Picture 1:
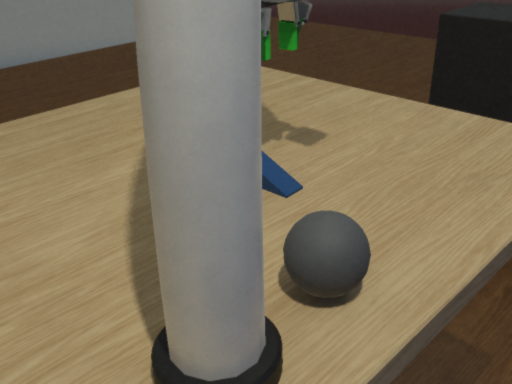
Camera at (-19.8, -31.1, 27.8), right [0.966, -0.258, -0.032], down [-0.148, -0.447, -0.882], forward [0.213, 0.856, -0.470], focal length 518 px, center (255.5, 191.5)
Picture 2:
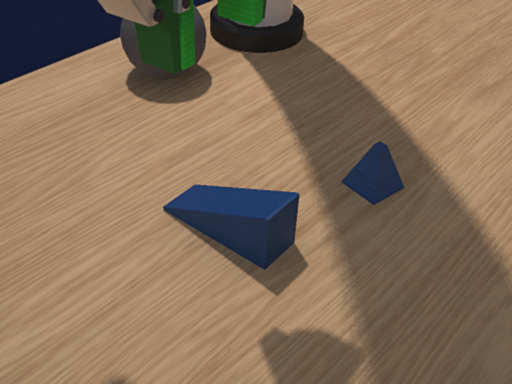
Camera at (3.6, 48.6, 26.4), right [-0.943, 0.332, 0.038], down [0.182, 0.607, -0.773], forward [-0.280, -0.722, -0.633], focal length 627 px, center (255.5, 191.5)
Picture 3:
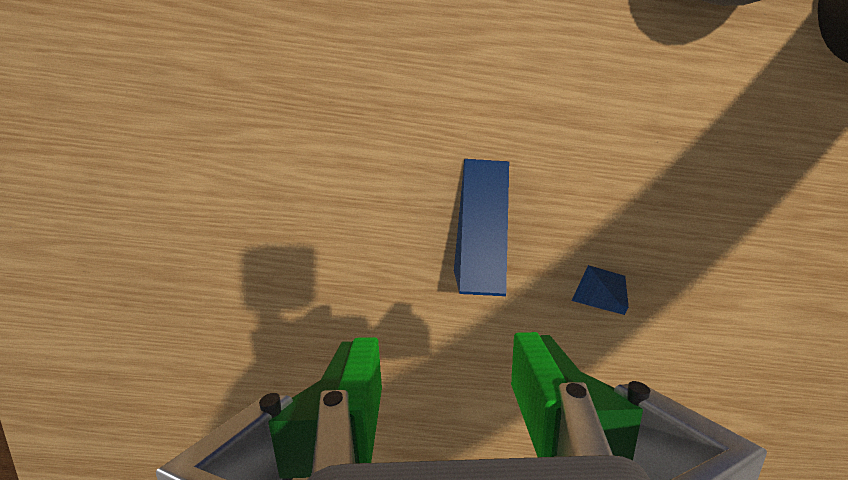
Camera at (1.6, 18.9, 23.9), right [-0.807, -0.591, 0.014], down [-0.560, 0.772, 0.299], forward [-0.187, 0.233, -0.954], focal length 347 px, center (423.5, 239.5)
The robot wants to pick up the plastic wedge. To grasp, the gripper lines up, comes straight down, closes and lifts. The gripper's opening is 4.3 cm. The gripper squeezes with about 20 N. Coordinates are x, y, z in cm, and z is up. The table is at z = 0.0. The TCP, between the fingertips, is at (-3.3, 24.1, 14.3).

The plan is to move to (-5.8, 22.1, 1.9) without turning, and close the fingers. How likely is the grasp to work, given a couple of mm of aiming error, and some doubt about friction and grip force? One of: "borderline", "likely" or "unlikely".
likely

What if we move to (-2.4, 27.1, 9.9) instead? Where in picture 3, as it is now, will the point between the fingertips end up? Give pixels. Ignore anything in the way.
(385, 336)

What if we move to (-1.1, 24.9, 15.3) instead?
(373, 367)

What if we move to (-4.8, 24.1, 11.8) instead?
(471, 341)

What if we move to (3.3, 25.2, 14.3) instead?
(248, 278)

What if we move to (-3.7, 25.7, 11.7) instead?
(425, 353)

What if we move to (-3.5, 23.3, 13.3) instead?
(464, 330)

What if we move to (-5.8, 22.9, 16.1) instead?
(548, 414)

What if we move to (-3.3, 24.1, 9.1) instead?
(438, 292)
